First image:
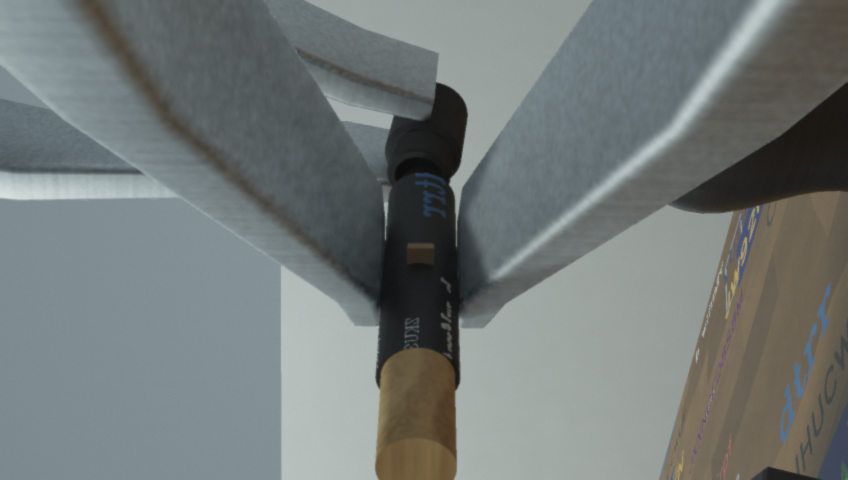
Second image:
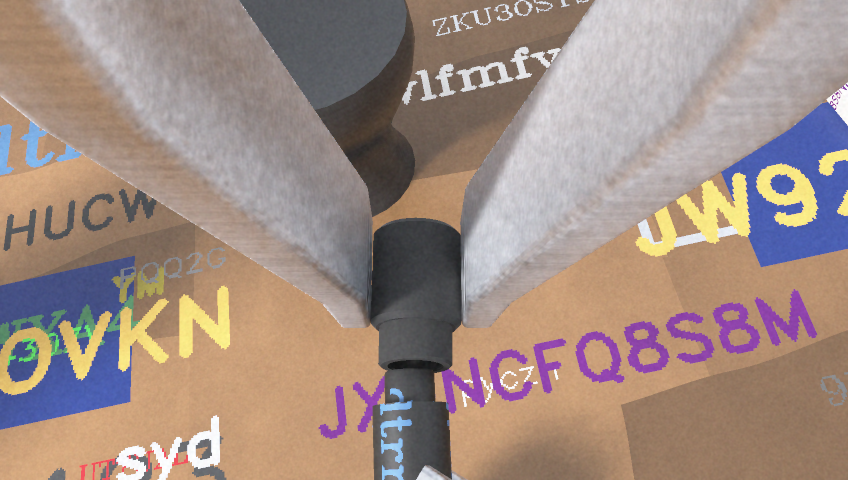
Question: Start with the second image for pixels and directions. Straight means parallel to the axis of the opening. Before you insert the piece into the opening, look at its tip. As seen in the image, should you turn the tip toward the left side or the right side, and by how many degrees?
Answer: The right side, 3 degrees

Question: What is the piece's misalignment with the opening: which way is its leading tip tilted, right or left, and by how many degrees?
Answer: Left, 3 degrees

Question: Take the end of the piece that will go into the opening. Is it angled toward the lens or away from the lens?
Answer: Toward the lens

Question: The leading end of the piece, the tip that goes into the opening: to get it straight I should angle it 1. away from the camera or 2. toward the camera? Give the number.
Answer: 1

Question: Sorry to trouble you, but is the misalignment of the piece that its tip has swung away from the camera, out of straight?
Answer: No

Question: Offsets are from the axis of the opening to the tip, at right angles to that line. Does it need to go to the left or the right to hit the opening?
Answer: right

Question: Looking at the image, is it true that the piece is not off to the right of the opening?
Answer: Yes

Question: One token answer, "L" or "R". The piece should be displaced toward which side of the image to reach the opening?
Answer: R

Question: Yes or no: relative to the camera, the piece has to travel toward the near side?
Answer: Yes

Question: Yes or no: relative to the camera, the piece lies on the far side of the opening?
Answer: Yes
